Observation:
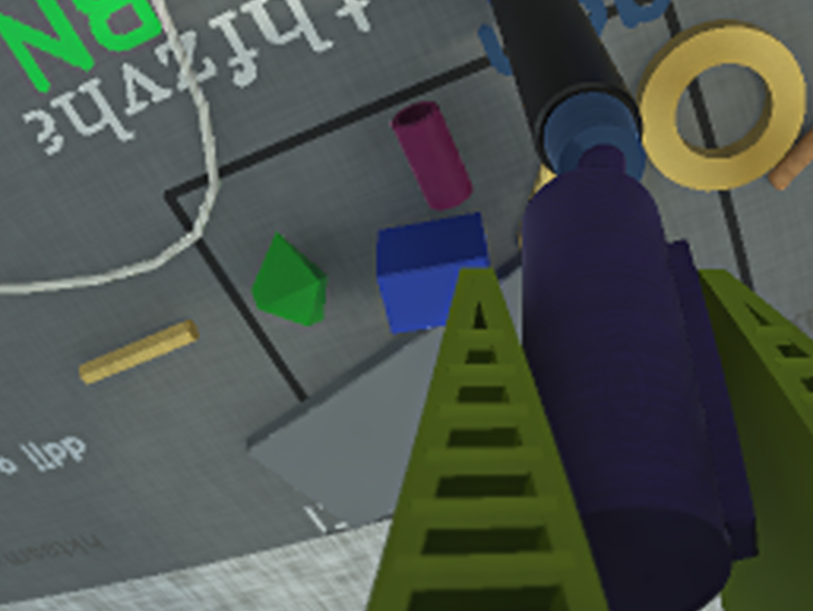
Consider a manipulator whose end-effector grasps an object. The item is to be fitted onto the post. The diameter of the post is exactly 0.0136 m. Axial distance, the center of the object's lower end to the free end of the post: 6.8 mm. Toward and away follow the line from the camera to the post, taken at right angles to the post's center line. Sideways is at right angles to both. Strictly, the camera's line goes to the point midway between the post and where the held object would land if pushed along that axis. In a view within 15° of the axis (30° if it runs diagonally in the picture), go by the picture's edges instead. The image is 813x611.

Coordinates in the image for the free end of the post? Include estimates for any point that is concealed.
[611, 188]
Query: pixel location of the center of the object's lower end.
[591, 228]
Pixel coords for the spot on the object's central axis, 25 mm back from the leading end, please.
[607, 360]
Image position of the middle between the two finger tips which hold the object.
[586, 312]
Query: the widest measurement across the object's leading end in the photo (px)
140 px
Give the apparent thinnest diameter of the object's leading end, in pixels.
119 px
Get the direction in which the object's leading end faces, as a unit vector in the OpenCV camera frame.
[0.20, -0.53, 0.82]
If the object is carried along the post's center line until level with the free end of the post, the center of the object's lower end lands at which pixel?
[581, 200]
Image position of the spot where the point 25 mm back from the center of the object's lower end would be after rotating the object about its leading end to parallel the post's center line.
[632, 361]
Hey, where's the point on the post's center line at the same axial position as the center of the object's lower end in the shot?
[621, 216]
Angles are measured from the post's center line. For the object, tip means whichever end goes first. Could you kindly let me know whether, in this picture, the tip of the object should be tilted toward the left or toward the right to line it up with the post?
The tip should be tilted toward the left.
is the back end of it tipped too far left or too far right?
left
